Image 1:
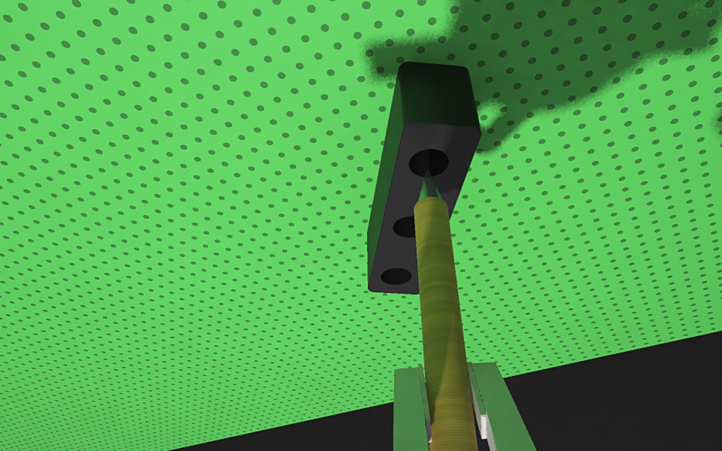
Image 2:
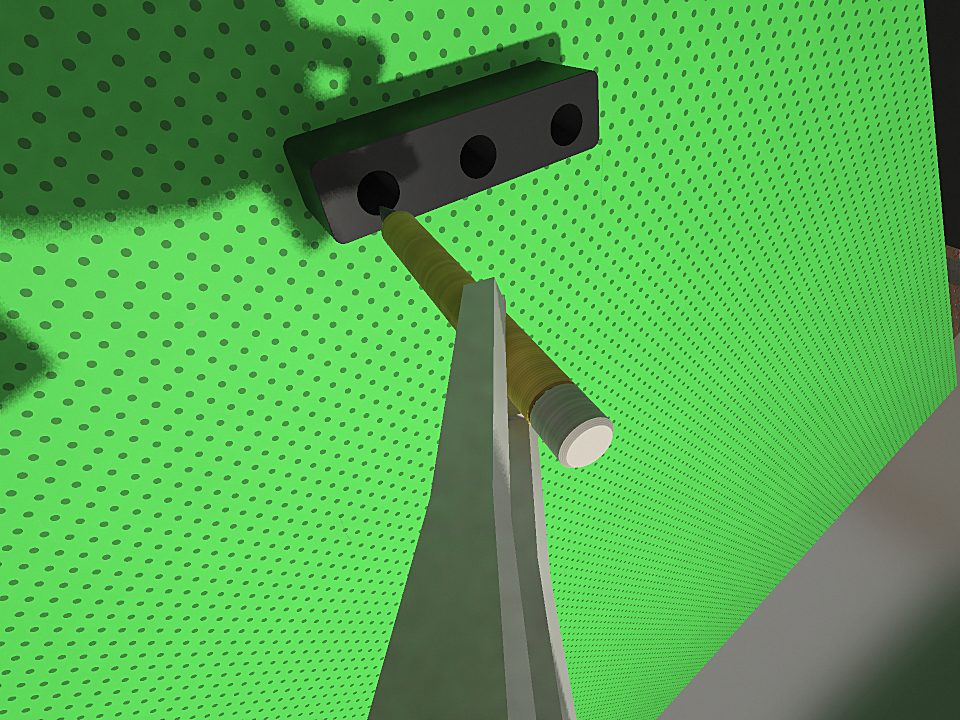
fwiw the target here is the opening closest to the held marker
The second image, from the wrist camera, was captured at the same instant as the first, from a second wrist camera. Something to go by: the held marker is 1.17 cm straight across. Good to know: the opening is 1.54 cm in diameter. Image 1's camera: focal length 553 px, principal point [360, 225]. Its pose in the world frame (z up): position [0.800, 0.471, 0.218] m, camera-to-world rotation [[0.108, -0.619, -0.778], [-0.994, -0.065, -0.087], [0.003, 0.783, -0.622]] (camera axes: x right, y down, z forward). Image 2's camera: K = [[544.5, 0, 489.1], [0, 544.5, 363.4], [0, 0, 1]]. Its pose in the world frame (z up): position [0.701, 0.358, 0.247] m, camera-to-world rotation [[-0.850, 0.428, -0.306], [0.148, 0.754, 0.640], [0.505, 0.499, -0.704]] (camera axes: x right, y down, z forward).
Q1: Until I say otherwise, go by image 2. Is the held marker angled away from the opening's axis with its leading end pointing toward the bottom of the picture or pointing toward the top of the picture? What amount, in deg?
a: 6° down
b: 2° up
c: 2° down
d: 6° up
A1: b
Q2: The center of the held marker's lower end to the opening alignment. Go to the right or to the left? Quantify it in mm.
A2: right, 2.5 mm
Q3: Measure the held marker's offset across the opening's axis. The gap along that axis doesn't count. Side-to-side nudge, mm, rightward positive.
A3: 2.5 mm
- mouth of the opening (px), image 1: [428, 163]
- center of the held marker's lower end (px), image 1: [427, 172]
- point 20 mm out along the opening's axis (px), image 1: [433, 202]
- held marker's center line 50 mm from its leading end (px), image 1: [437, 279]
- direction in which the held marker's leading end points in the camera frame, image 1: [0.02, -0.73, 0.68]
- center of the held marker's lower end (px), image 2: [380, 207]
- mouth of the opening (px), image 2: [378, 193]
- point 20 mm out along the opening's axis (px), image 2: [401, 211]
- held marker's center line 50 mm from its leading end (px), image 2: [437, 272]
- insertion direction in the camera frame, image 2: [-0.50, -0.50, 0.70]
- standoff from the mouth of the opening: 7.5 mm
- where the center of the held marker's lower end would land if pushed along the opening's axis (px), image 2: [372, 201]
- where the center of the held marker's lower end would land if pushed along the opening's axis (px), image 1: [425, 157]
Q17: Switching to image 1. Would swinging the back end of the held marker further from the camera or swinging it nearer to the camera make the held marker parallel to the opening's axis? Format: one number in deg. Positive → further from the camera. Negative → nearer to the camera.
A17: +4
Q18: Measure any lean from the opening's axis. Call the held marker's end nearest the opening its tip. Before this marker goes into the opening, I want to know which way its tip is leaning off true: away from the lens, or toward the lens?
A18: Away from the lens
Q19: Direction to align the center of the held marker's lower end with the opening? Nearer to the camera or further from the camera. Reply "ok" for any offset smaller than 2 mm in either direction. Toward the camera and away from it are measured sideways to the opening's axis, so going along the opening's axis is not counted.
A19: further
